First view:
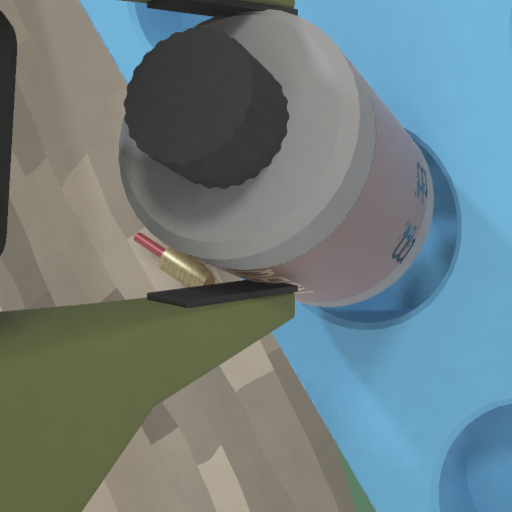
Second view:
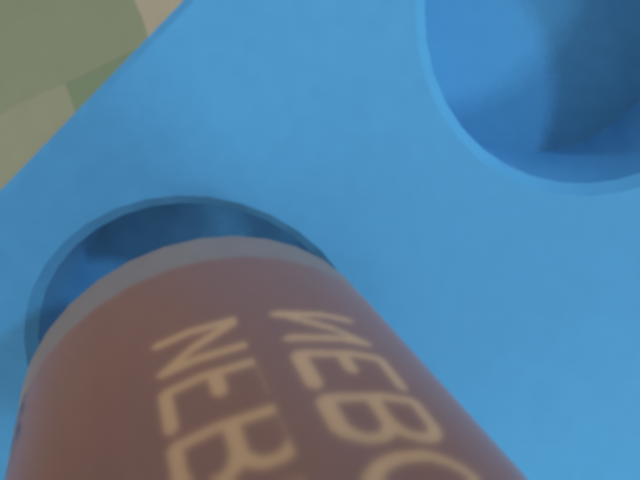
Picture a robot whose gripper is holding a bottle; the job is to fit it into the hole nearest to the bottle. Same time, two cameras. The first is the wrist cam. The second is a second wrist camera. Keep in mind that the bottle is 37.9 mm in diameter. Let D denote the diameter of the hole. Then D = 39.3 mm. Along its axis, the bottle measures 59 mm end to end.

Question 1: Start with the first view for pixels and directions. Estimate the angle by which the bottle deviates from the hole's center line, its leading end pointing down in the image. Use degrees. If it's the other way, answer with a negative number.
16
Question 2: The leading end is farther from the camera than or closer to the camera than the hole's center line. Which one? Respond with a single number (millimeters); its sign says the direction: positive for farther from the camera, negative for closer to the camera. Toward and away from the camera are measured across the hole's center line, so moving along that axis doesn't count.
0.0
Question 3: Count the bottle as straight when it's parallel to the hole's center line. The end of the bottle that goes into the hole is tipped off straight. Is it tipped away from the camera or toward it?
away
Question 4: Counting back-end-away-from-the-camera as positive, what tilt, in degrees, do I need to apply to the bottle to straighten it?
8 degrees
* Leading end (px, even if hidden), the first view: x=336, y=207
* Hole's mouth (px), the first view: x=357, y=222
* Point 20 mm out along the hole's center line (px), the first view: x=311, y=230
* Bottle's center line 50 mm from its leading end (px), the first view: x=218, y=117
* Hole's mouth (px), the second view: x=196, y=357
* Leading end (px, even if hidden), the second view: x=215, y=389
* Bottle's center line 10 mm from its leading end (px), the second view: x=234, y=452
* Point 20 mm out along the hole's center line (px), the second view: x=160, y=474
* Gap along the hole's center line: 8.5 mm
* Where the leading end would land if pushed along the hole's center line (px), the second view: x=224, y=349
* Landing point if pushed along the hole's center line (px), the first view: x=354, y=204
